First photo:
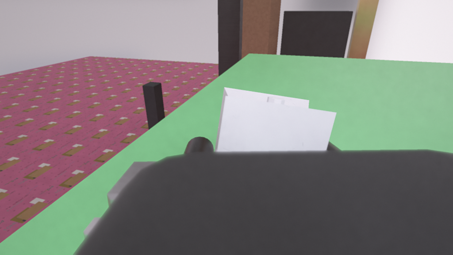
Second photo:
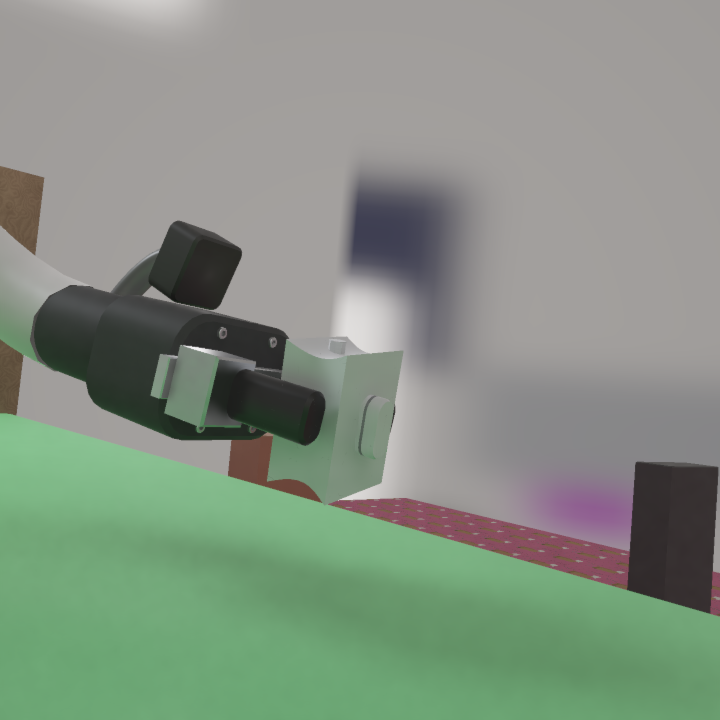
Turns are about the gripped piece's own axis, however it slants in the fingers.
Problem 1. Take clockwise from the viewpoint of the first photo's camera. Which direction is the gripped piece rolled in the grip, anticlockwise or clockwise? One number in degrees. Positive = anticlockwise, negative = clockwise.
-9
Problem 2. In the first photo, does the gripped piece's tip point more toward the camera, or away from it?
away
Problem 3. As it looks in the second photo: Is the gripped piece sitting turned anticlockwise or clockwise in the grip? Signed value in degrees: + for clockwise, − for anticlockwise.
-9
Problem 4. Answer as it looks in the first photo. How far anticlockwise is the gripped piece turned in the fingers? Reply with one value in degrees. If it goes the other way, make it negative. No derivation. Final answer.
-9
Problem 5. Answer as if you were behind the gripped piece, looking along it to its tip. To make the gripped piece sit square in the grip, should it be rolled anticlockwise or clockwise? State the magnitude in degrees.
anticlockwise, 9 degrees
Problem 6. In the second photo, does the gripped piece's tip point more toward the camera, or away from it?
toward
